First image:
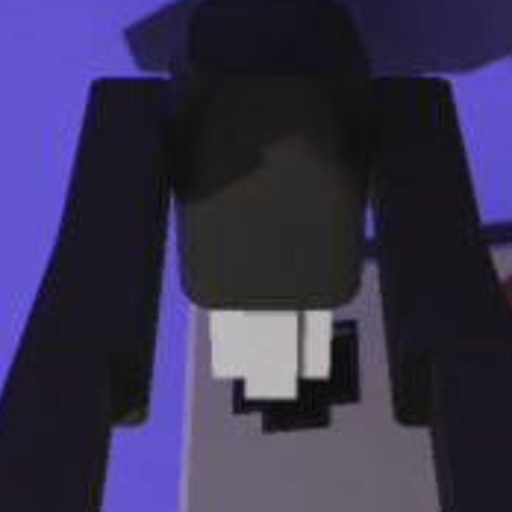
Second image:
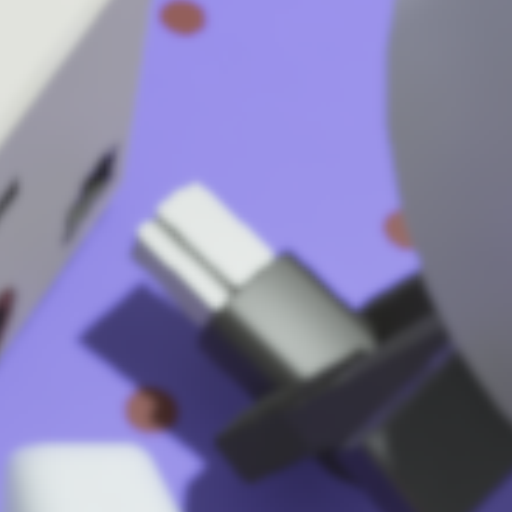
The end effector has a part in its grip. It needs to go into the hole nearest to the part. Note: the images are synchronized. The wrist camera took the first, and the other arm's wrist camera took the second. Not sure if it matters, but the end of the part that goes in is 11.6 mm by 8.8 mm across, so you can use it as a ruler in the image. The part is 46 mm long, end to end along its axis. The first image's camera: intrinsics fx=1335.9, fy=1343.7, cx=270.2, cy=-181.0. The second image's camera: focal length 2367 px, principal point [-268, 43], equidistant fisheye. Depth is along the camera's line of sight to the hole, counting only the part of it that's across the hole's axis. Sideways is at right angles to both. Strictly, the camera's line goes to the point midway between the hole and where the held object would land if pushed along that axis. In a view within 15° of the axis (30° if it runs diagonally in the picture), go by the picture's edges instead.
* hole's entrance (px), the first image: [295, 366]
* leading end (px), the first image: [270, 348]
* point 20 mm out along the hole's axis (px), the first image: [248, 285]
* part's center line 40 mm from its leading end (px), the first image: [270, 84]
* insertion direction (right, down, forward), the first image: [0.25, 0.68, 0.69]
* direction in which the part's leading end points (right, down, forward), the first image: [0.00, 0.79, 0.61]
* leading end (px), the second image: [161, 218]
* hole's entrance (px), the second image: [90, 194]
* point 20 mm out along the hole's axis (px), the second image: [220, 260]
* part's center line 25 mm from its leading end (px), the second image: [295, 346]
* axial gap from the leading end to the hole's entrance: 11 mm
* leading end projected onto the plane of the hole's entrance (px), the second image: [92, 184]
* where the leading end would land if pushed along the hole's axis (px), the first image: [294, 388]
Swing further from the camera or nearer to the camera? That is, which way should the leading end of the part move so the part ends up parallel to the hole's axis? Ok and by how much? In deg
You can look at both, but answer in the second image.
nearer, 1°
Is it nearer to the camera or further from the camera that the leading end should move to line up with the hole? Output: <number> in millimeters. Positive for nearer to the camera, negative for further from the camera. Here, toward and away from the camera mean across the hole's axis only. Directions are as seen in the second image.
-2
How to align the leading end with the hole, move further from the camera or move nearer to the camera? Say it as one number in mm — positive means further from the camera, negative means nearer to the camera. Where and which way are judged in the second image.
2
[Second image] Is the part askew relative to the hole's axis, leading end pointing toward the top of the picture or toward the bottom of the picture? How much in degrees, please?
up, 16°
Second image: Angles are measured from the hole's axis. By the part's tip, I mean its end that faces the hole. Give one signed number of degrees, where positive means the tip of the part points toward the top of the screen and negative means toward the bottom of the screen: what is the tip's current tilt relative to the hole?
16
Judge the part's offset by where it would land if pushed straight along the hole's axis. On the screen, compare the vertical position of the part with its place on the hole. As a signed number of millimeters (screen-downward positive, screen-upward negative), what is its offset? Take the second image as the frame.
-1 mm
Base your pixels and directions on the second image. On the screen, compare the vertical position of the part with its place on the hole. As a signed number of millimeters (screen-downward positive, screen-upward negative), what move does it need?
+1 mm
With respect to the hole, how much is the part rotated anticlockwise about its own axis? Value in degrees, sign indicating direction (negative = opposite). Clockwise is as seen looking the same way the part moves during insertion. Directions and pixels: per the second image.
1
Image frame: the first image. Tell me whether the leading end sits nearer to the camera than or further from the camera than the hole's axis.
nearer
